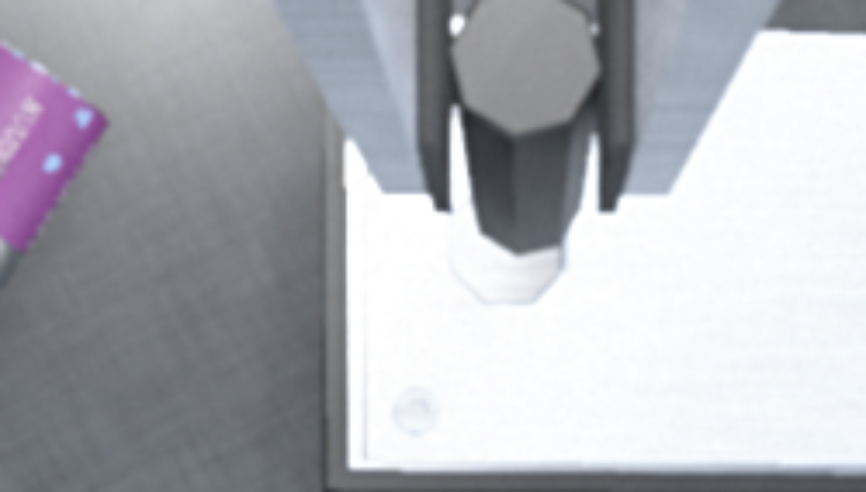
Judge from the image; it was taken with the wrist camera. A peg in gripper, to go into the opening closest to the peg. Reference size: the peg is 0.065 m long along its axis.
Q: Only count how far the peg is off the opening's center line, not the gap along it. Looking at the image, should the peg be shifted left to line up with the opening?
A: No
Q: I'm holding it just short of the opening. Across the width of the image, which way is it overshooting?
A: To the left.
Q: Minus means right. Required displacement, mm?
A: -1 mm
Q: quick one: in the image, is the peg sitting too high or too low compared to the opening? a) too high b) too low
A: a
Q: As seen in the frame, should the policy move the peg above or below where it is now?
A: Below
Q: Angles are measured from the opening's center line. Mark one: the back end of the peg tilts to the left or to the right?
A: left
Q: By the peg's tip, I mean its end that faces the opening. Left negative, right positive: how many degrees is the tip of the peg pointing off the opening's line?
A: 10°
